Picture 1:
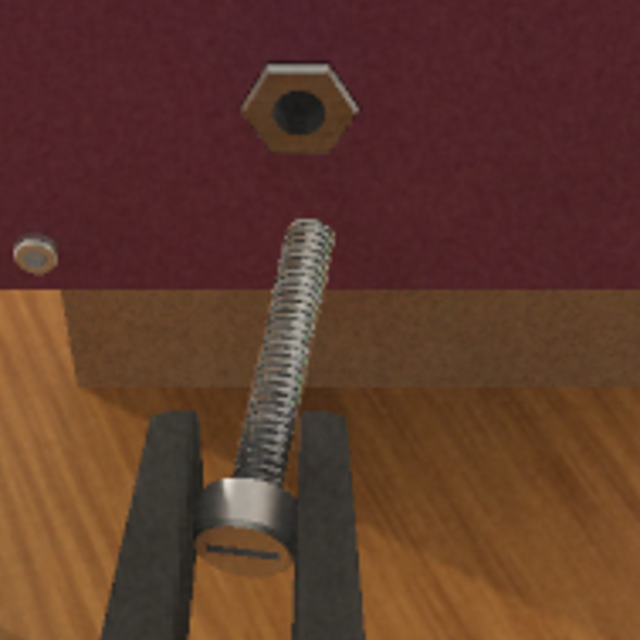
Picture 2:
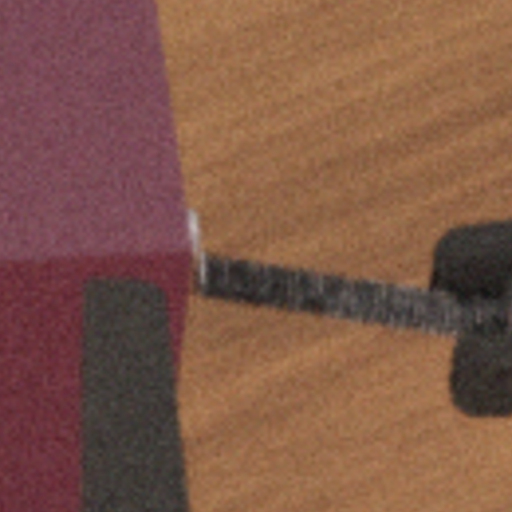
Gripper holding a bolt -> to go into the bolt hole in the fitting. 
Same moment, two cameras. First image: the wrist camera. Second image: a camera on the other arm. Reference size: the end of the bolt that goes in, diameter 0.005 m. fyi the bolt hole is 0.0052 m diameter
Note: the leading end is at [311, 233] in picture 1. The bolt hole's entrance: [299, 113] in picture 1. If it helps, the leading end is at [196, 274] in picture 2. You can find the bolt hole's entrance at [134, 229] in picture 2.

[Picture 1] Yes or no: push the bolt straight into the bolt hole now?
No. Tilt the bolt's tail end 7.8° right and 9.8° toward the camera, pivoting on its leading end. Shift the bolt 1.6 mm left and 9.3 mm toward the camera. Then slide it straight in.
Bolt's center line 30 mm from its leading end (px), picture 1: [257, 482]
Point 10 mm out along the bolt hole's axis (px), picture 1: [296, 176]
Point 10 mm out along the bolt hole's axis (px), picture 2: [235, 224]
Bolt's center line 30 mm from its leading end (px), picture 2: [482, 320]
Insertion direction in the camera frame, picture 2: [-0.99, 0.07, -0.09]
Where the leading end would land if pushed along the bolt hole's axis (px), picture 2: [128, 278]
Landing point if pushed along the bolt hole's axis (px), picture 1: [312, 190]
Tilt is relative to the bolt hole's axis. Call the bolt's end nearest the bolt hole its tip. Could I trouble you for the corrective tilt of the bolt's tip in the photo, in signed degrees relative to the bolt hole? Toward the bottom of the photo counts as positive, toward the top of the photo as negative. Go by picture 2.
+12.3°
